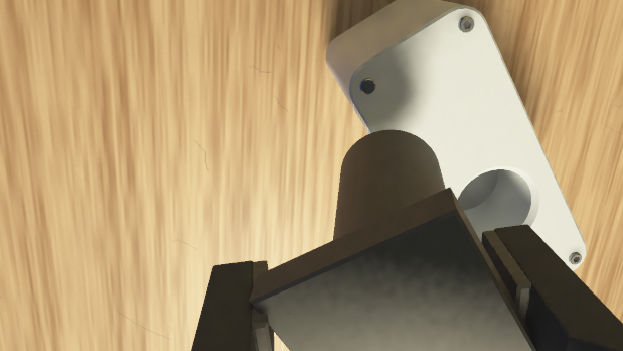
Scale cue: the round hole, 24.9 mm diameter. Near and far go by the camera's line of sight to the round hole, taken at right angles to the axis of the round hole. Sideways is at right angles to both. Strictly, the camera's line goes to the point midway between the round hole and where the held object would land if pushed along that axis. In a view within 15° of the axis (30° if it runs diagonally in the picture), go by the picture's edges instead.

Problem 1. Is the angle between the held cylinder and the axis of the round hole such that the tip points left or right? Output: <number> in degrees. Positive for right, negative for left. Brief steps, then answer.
Tip at (389, 171)
50 mm back along its center line: (400, 322)
If it were straight, that would be at (470, 296)
The difference has a component of 70.3 px left
At about 6.41 px/mm, that's 70.3 / 6.41 = 11.0 mm
Its rear end leans asin(11.0 / 50) = 13° that way, so its tip points right
Answer: 13
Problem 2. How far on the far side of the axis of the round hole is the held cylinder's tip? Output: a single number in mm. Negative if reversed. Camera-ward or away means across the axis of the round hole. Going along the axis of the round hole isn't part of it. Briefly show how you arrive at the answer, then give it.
Tip at (389, 171), round hole at (496, 209)
Gap along the axis ≈ 15.7 mm
Pushed straight in, it lands at (375, 149)
Its miss has a component of 122.9 px toward the camera
Scale that way ≈ 3.02 px/mm
Offset = 122.9 / 3.02 = 40.7 mm
Answer: -40.7
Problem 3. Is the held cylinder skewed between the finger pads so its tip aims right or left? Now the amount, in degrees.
Right, 11°
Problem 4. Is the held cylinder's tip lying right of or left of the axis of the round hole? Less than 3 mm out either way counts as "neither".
Left
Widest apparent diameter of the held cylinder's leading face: 81 px
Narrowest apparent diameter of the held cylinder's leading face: 71 px
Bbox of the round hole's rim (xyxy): [457, 171, 534, 246]
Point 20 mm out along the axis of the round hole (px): (529, 244)
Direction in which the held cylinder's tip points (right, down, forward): [0.03, -0.43, 0.90]
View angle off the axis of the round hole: 38°
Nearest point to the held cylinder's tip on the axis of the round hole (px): (521, 235)
